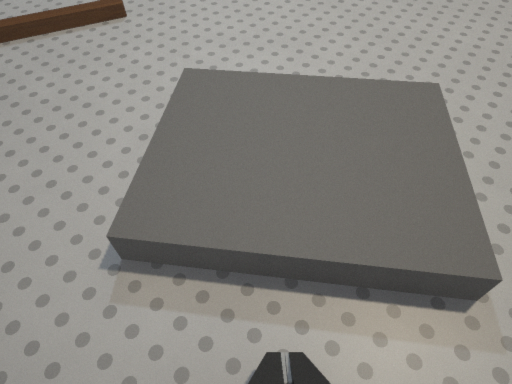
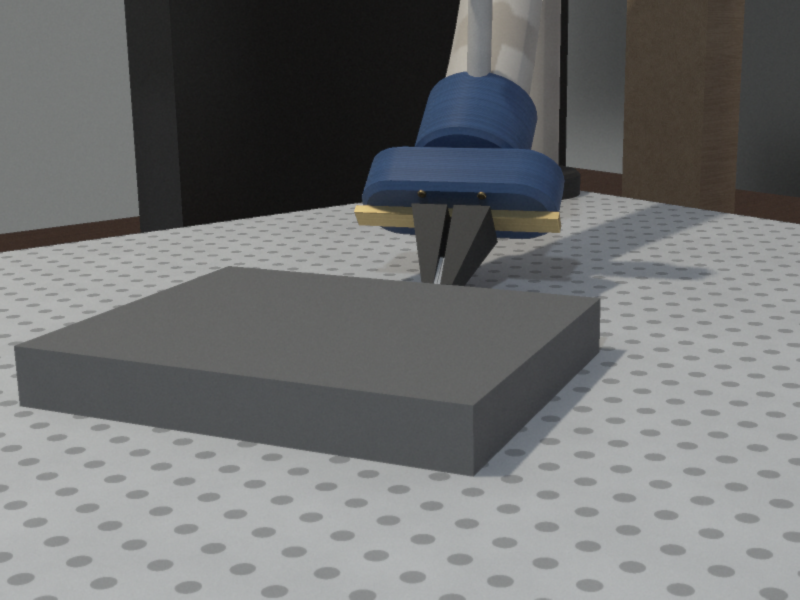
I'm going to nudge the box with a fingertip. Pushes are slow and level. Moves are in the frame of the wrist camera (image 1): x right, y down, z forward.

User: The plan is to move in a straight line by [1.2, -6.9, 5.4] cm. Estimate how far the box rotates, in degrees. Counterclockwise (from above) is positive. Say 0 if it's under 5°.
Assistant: 0

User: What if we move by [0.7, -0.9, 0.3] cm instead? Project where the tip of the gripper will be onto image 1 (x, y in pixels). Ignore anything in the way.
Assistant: [299, 339]

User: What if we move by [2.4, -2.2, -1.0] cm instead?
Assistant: [341, 323]
